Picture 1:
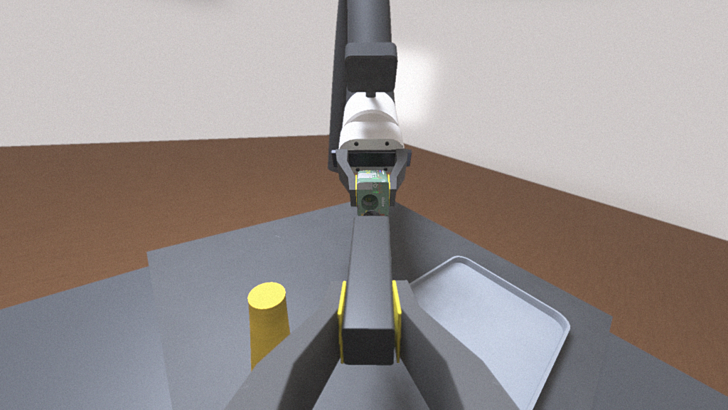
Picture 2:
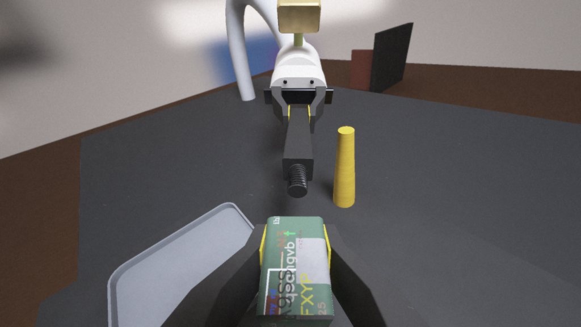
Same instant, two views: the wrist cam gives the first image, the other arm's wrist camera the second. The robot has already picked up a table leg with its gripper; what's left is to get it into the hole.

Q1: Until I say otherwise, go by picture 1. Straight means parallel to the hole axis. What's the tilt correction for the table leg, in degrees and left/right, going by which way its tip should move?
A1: 2° left
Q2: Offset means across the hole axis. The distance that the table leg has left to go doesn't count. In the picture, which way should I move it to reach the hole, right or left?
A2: left
